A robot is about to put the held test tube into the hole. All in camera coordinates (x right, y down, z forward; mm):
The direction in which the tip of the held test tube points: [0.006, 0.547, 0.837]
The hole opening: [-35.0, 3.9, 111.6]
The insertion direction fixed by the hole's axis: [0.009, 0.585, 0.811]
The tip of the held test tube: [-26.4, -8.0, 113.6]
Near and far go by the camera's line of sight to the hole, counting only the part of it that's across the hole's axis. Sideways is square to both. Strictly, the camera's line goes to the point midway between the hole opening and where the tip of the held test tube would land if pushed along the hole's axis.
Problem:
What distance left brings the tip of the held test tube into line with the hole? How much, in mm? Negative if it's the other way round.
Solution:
+12.4
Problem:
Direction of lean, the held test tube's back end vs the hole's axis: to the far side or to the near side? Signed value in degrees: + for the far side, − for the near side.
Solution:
-2
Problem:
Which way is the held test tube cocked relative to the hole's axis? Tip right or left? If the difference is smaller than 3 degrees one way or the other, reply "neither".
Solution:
neither
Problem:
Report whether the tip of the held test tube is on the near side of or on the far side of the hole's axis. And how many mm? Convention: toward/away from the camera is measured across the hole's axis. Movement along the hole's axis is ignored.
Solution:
6.1 mm to the far side
